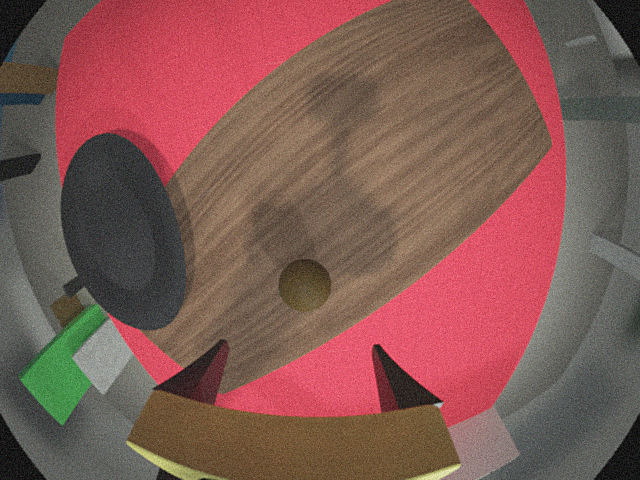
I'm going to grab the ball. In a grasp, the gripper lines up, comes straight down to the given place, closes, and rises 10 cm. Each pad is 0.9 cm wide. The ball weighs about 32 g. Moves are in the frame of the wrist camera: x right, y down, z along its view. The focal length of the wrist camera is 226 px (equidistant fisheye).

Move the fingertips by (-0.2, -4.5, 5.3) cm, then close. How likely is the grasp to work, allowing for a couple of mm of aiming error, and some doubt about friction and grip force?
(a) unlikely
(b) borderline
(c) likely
a
